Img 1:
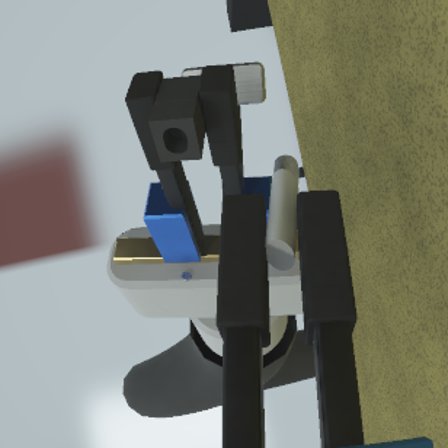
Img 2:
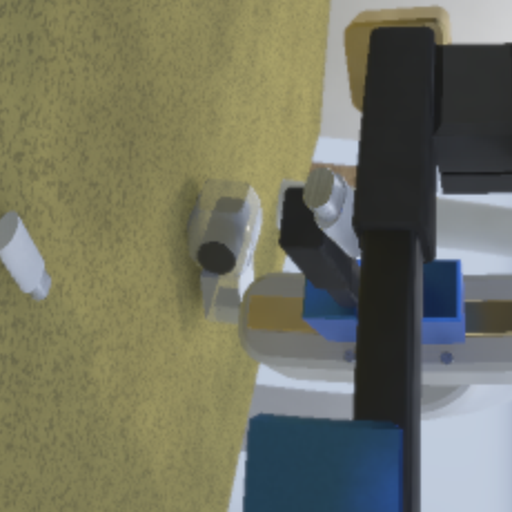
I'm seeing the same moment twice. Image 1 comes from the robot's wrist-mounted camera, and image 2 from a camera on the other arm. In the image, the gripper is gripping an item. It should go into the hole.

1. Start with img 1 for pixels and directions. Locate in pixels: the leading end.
(286, 166)
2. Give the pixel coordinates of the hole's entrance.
(175, 141)
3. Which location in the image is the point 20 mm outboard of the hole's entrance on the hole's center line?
(164, 191)
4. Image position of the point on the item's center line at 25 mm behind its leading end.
(280, 242)
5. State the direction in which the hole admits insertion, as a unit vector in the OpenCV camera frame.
[-0.05, -0.77, 0.64]
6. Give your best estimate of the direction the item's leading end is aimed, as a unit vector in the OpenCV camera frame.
[0.05, -0.77, 0.64]
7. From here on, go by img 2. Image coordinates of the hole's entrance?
(479, 152)
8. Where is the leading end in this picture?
(318, 187)
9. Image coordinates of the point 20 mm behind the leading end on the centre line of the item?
(347, 220)
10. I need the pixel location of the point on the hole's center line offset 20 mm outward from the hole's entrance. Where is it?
(479, 194)
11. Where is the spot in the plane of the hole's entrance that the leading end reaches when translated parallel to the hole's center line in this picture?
(304, 163)
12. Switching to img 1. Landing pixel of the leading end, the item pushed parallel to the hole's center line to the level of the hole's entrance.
(285, 139)
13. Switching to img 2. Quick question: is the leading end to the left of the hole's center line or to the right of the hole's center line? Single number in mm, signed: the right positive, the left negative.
-30.6
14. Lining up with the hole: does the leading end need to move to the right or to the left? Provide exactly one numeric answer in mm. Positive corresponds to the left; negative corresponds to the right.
-30.6
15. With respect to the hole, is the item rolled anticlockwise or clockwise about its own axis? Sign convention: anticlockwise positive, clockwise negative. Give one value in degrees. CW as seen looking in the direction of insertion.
8
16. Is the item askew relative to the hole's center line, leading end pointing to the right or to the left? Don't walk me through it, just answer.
left
